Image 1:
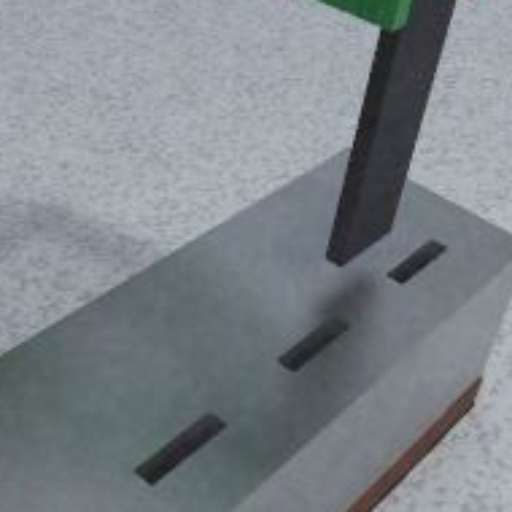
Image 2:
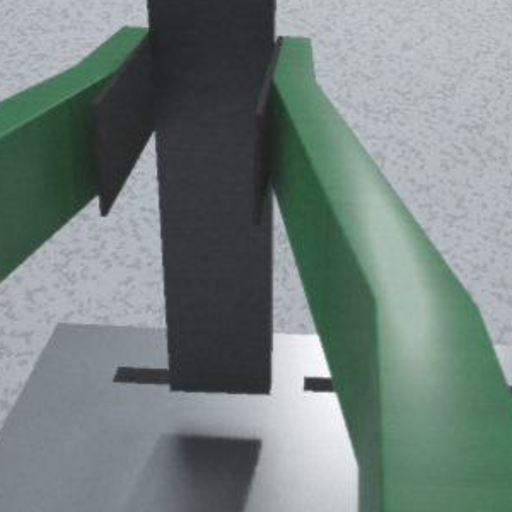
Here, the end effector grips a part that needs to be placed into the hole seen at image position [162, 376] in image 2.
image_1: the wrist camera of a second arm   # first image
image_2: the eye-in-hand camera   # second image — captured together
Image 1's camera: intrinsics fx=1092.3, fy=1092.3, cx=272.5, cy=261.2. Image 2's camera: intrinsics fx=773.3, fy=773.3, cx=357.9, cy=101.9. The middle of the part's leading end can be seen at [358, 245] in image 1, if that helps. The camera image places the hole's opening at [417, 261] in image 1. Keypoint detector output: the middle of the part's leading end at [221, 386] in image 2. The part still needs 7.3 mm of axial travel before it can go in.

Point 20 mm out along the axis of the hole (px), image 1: [437, 196]
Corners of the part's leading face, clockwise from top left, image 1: [324, 259], [375, 223], [390, 232], [340, 268]
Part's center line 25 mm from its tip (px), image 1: [381, 159]
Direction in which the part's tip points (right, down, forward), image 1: [-0.16, 0.78, 0.60]
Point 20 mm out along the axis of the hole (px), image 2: [159, 309]
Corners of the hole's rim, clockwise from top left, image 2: [118, 366], [212, 371], [208, 387], [112, 382]
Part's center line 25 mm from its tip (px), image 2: [219, 295]
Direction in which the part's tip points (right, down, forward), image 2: [-0.05, 0.91, 0.40]
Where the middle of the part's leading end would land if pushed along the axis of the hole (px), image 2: [222, 410]
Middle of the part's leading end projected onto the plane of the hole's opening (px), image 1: [352, 268]

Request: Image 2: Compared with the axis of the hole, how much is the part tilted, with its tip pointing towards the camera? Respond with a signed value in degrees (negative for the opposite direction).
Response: 0

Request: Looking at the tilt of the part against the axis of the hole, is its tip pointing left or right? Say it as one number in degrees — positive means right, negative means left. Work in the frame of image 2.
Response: 1

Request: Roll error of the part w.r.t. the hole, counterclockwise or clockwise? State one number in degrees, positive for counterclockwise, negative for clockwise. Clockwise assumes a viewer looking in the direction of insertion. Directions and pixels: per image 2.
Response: 0

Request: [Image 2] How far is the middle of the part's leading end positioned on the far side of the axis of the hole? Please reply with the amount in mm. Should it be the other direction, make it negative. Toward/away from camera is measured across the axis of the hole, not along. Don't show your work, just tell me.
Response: -12.8

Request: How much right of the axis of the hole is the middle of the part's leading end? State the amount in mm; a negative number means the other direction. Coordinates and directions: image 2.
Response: 13.2

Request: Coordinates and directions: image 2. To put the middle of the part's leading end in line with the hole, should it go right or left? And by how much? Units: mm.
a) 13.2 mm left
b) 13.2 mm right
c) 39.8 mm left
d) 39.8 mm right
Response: a

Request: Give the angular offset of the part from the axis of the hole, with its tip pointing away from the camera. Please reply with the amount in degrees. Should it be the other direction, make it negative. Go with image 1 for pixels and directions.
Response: -1
